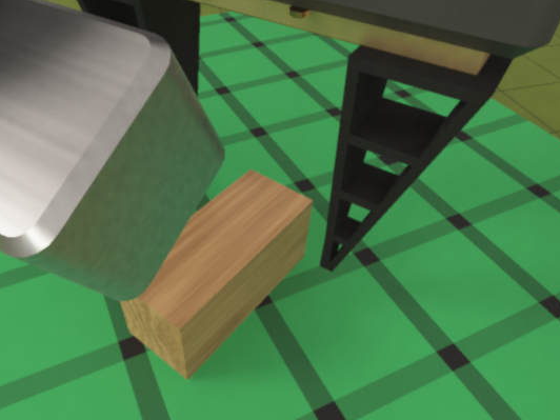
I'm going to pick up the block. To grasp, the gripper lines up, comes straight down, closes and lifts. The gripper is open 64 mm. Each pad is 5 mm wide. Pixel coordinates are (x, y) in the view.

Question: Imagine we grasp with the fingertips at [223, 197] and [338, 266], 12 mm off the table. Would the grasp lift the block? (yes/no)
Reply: yes
